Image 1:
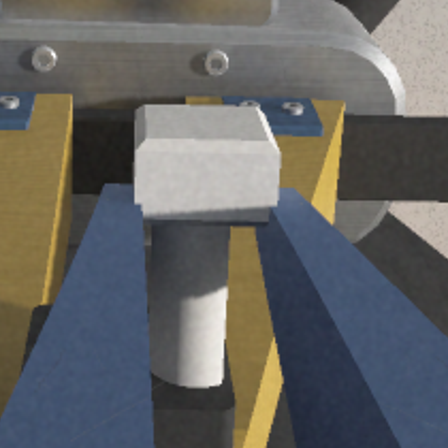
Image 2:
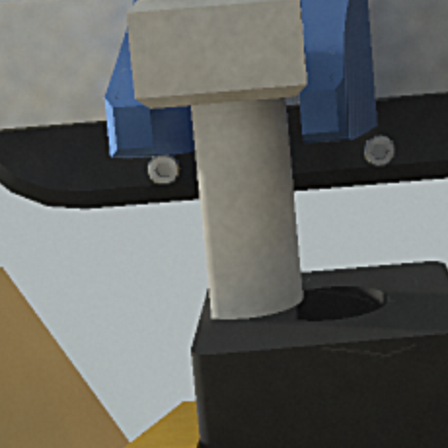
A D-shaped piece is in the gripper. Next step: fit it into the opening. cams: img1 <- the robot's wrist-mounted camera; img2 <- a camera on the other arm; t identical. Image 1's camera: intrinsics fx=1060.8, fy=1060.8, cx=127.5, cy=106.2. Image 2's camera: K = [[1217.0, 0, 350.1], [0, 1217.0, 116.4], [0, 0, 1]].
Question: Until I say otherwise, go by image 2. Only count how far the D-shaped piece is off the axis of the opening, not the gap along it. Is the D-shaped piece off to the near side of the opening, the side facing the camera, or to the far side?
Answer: far
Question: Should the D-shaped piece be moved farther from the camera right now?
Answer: No
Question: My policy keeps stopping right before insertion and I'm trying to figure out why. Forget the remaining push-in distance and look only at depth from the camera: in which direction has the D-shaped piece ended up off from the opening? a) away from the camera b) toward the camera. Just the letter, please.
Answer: a
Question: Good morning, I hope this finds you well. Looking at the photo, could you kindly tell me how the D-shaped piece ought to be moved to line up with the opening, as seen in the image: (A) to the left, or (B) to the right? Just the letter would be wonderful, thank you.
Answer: B
